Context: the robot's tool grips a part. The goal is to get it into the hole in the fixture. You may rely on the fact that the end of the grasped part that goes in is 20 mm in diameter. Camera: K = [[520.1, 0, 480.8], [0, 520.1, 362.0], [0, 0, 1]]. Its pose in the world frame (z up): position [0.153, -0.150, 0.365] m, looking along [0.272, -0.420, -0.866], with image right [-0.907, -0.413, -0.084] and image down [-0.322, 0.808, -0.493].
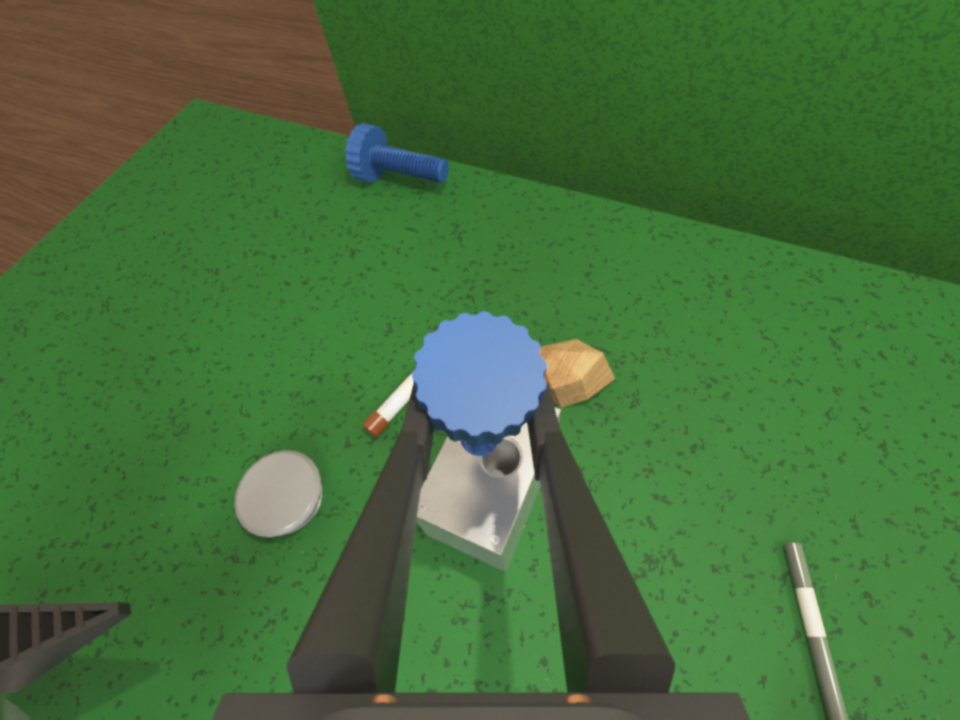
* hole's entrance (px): (500, 456)
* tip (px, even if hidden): (479, 437)
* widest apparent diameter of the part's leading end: 36 px
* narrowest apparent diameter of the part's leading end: 35 px
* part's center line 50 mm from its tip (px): (479, 403)
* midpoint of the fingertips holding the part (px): (480, 398)
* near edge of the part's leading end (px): (482, 455)
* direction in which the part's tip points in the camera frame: [0.00, 0.42, 0.91]
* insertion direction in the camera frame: [0.08, 0.49, 0.87]
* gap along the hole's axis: 25.2 mm
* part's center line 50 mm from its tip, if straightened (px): (469, 393)
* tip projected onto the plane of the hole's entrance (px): (483, 454)
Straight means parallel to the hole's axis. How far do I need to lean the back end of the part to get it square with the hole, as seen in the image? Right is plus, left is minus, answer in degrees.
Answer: -4°
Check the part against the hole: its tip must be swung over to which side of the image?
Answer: Right
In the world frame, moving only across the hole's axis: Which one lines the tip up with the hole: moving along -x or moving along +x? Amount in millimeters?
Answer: -x, 8.9 mm
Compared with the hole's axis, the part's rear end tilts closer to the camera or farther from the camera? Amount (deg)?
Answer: closer, 6°
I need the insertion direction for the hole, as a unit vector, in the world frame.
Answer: [0.00, 0.00, -1.00]
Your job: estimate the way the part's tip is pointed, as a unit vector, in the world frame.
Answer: [0.12, -0.04, -0.99]
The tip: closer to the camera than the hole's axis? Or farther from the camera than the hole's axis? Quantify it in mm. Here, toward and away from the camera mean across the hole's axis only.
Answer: farther, 2.6 mm
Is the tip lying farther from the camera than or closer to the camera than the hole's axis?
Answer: farther
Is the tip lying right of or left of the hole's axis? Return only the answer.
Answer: left
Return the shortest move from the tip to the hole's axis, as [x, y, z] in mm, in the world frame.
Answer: [-8.9, -2.9, 0.0]
